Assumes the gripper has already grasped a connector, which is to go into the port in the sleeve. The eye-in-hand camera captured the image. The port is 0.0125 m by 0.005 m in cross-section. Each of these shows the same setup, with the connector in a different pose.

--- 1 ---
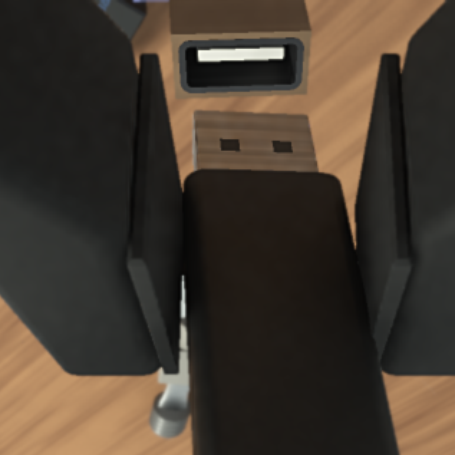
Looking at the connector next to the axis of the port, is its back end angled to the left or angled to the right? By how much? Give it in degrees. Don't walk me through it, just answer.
0 degrees
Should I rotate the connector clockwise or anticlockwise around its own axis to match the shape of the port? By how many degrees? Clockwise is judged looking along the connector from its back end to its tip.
Anticlockwise, 5 degrees
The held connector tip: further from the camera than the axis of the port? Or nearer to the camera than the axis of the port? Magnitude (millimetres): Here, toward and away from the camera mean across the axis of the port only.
Further, 0.1 mm
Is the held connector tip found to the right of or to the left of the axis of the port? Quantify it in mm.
0.0 mm
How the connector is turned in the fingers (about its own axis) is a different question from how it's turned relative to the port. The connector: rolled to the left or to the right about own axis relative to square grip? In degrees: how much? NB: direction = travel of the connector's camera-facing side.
Right, 7 degrees
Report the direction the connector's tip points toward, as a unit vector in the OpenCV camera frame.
[-0.10, -0.82, 0.56]

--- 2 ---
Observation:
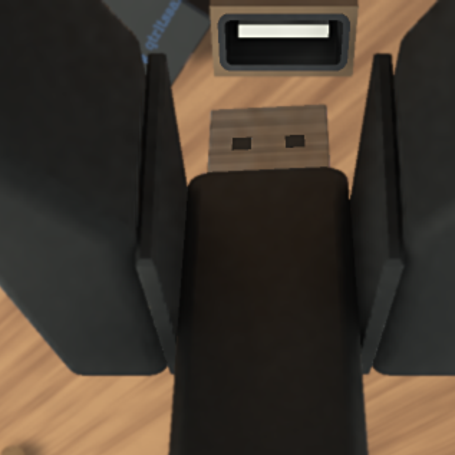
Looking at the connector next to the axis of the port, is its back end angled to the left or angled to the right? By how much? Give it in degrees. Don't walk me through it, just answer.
0 degrees
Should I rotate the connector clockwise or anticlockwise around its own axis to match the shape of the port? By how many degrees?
Clockwise, 3 degrees
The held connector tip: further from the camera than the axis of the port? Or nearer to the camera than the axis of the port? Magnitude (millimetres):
Further, 3.8 mm
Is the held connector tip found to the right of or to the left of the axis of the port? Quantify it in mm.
Left, 1.6 mm
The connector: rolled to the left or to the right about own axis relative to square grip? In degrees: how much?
Left, 3 degrees
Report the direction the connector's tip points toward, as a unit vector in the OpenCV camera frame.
[0.00, -0.84, 0.54]

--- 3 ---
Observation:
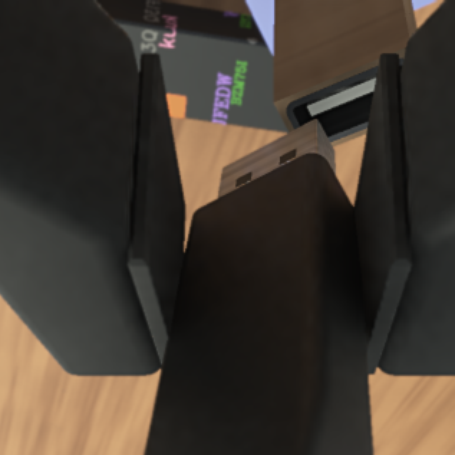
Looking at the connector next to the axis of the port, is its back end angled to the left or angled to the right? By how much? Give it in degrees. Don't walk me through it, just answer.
Left, 1 degree
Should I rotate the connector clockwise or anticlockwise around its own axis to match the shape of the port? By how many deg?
Clockwise, 5 degrees
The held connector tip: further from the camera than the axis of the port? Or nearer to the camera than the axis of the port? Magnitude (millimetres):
Further, 3.6 mm
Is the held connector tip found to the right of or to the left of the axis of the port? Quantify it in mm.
Left, 8.5 mm
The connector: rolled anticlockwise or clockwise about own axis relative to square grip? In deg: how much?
Anticlockwise, 30 degrees
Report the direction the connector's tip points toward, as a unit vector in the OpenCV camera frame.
[0.04, -0.70, 0.72]

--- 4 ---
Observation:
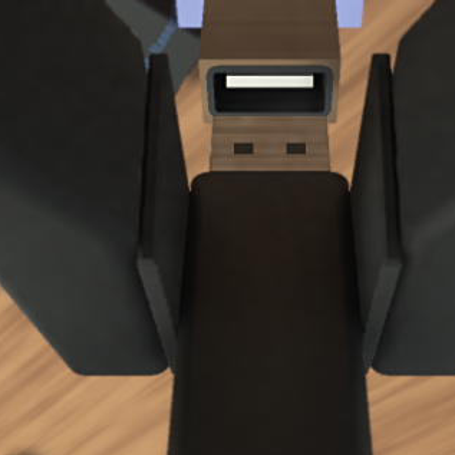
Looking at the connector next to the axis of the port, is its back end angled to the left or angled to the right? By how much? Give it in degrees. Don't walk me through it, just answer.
0 degrees
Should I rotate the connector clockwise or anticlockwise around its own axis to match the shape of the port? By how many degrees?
0 degrees
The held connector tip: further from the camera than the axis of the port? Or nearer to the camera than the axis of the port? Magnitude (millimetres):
0.0 mm
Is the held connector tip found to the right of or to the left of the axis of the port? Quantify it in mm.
0.0 mm
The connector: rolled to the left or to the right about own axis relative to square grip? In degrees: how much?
0 degrees
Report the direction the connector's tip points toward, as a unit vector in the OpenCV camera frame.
[0.00, -0.81, 0.59]

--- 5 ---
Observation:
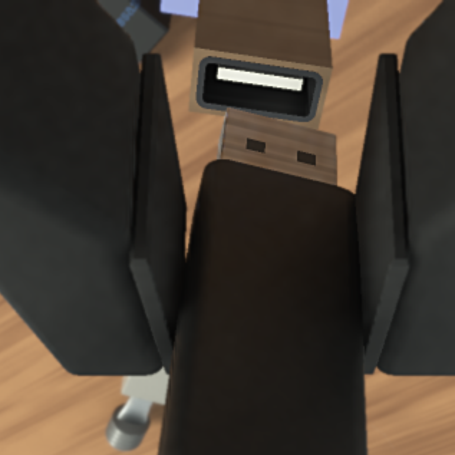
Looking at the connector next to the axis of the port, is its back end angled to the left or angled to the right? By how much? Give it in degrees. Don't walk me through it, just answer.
Left, 2 degrees
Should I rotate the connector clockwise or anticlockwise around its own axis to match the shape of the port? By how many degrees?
Anticlockwise, 5 degrees
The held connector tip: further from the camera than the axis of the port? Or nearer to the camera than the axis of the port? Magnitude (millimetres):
Nearer, 0.2 mm
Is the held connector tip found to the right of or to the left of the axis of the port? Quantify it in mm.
Right, 2.1 mm
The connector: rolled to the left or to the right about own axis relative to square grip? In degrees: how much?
Right, 14 degrees
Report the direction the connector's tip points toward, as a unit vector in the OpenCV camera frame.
[0.04, -0.79, 0.61]
